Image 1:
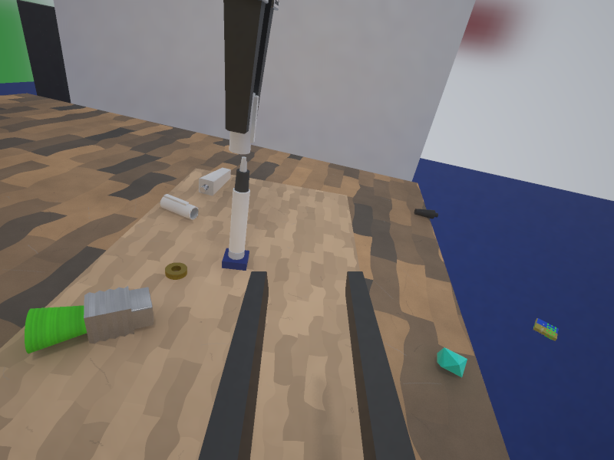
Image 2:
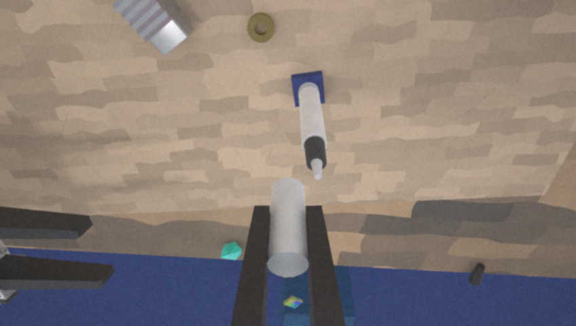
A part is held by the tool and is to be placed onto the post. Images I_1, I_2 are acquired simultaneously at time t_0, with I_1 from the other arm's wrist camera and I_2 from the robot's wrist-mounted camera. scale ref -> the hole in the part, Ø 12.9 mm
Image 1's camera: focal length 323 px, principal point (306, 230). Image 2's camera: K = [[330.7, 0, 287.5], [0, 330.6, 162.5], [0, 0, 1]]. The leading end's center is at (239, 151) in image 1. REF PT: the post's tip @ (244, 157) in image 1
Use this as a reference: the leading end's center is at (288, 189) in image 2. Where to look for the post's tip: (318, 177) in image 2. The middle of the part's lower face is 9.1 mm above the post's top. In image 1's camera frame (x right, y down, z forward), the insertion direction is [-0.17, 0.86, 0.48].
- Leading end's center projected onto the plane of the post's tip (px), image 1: (238, 162)
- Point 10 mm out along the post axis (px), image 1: (245, 145)
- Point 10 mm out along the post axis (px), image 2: (319, 190)
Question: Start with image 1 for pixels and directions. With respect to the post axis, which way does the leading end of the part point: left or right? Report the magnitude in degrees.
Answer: 0°
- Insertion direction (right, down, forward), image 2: [0.00, -0.61, 0.79]
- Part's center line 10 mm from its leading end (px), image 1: (240, 137)
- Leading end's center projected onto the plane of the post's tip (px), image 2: (288, 176)
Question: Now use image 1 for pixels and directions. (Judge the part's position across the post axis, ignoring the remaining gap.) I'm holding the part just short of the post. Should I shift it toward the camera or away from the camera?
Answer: I should shift it away from the camera.
